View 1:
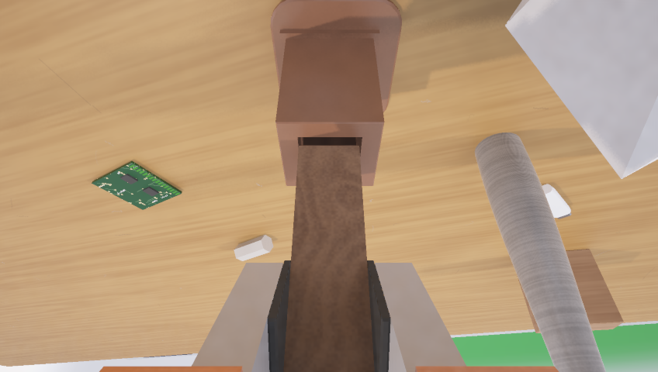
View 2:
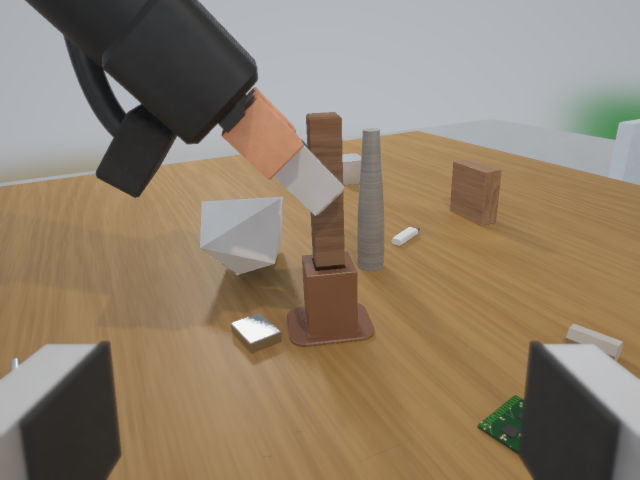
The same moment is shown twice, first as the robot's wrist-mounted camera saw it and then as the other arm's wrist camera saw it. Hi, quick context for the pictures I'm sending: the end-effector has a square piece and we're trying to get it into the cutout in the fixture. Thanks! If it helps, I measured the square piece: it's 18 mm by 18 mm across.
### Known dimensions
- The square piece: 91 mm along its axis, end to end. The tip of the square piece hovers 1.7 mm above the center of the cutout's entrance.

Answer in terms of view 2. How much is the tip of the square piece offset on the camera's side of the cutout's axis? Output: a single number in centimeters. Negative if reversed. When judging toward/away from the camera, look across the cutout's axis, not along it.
0.03
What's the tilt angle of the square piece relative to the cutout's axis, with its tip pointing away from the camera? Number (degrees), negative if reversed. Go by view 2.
0
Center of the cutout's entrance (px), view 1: [329, 158]
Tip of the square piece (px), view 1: [329, 162]
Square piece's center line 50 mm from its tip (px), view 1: [329, 325]
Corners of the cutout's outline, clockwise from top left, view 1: [297, 137], [362, 137], [358, 176], [301, 176]
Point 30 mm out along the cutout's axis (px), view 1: [329, 242]
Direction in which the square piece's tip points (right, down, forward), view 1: [0.00, -0.81, 0.59]
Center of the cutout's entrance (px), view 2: [328, 263]
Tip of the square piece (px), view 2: [328, 260]
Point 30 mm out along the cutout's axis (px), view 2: [327, 219]
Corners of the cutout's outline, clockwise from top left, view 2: [311, 258], [340, 255], [346, 268], [315, 271]
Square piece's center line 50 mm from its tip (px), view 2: [325, 185]
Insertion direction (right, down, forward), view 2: [0.04, 0.92, 0.39]
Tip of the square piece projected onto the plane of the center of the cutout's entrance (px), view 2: [328, 263]
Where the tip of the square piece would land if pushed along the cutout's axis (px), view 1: [329, 158]
